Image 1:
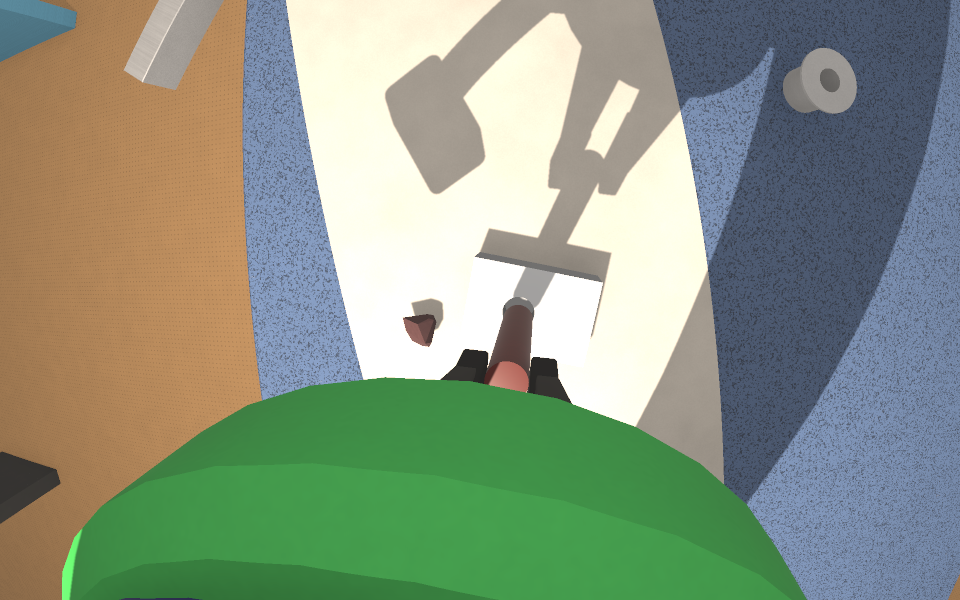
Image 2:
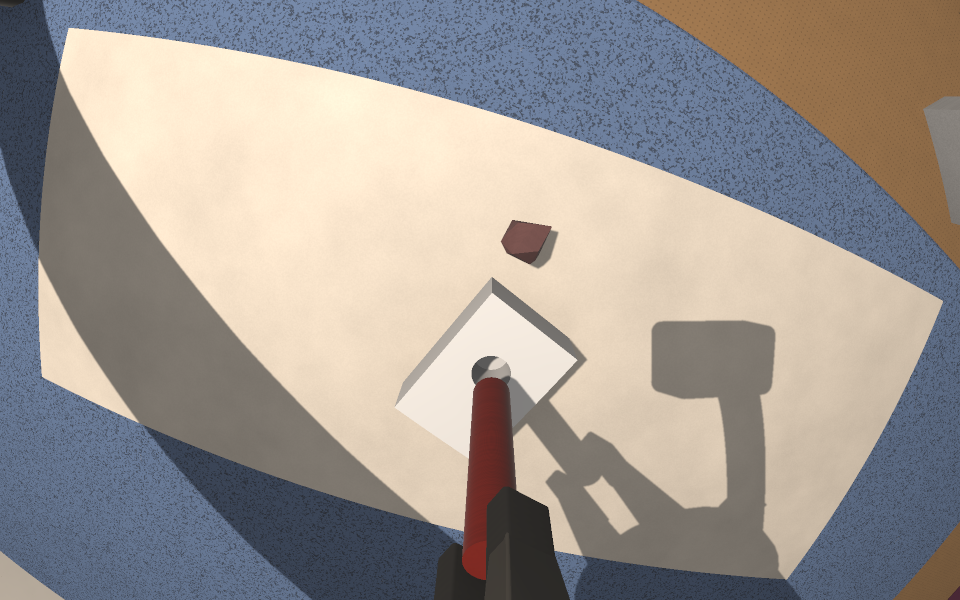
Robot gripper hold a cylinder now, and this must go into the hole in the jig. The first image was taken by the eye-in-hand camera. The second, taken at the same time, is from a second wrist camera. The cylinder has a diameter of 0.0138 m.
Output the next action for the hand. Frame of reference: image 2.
It's lined up and straight, so guide it straight in.
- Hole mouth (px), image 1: (518, 312)
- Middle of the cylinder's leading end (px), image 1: (518, 319)
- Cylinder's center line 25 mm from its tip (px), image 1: (515, 332)
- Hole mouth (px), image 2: (491, 374)
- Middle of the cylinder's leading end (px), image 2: (491, 393)
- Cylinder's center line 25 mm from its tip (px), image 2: (491, 427)
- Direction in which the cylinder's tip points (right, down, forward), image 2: [0.02, -0.29, 0.96]
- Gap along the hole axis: 16.3 mm
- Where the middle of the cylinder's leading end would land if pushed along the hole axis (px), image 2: (491, 375)
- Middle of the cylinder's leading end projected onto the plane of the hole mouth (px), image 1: (519, 311)
